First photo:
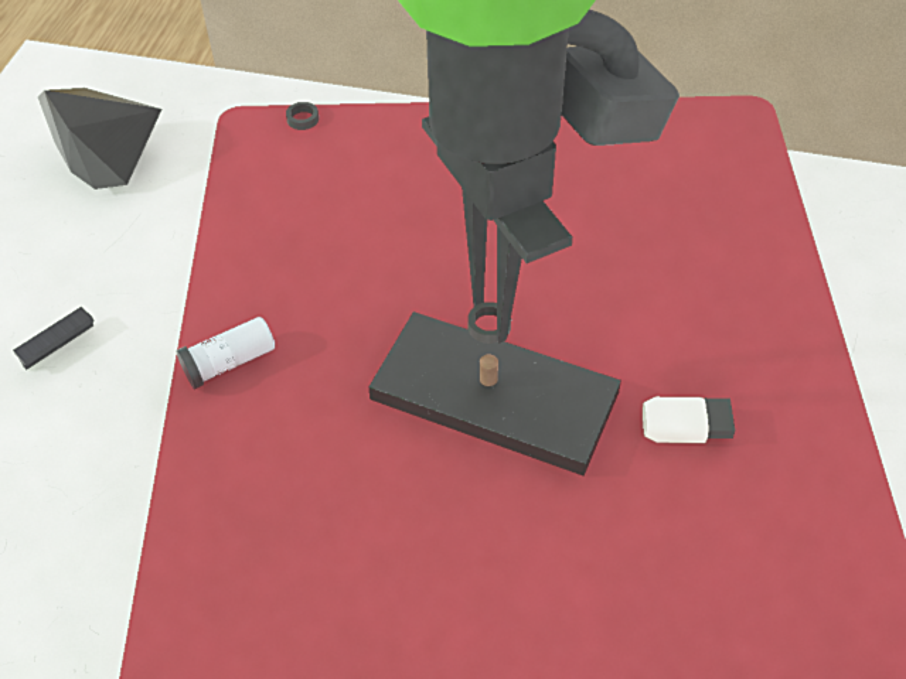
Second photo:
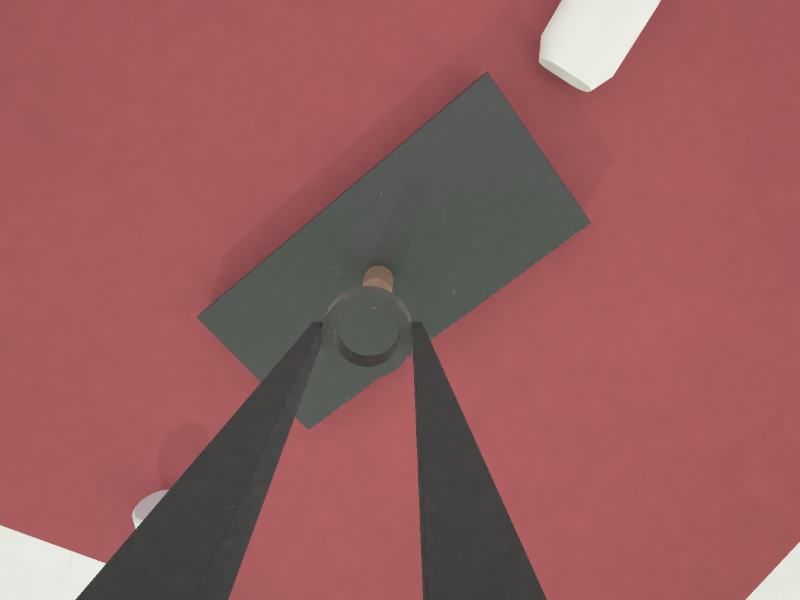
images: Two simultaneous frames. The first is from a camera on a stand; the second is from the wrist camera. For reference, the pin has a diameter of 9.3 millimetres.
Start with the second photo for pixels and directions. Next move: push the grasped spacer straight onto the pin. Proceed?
Yes. It's lined up and straight, so slide it straight on.
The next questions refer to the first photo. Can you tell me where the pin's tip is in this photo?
(489, 359)
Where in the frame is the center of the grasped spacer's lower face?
(489, 326)
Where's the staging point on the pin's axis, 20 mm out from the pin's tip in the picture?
(489, 334)
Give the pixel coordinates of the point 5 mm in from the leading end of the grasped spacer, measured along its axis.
(489, 320)
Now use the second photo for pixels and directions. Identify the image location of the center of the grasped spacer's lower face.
(368, 327)
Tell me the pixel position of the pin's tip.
(376, 295)
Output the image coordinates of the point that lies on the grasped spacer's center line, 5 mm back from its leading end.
(367, 335)
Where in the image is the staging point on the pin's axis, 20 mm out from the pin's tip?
(372, 319)
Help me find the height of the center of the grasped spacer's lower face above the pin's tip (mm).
26
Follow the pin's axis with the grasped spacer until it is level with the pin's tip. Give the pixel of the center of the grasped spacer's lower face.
(374, 295)
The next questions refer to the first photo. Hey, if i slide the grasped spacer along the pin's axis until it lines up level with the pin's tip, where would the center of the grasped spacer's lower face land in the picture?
(488, 358)
